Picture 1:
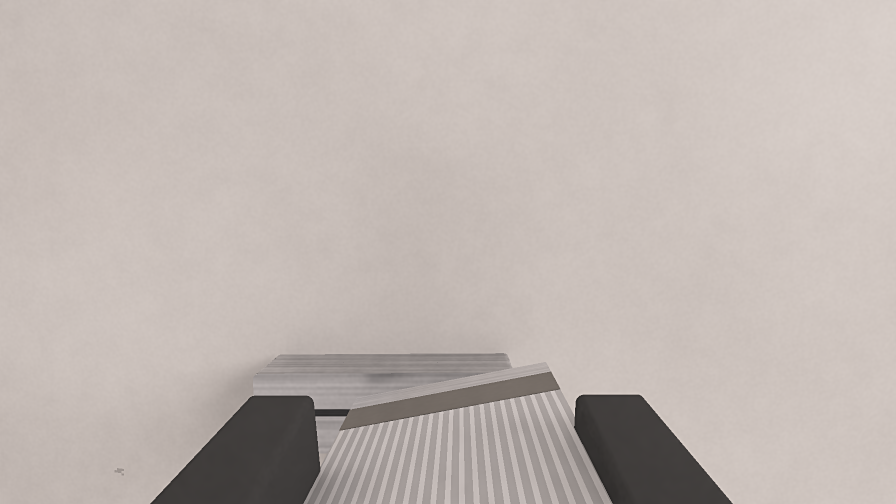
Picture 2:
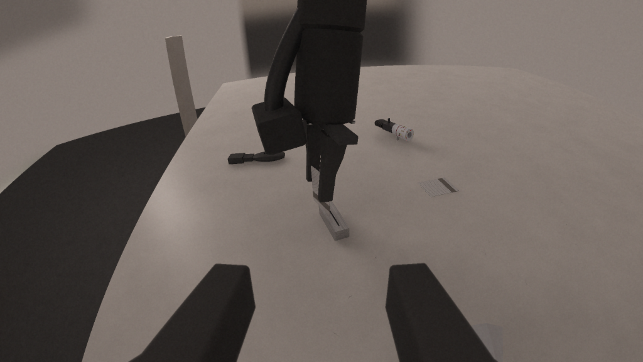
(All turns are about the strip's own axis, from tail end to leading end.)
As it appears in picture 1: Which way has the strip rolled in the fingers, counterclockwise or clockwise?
counterclockwise

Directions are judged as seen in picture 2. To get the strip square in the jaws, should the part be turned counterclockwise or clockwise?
clockwise

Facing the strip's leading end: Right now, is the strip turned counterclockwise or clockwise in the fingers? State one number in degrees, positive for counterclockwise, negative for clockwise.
-11
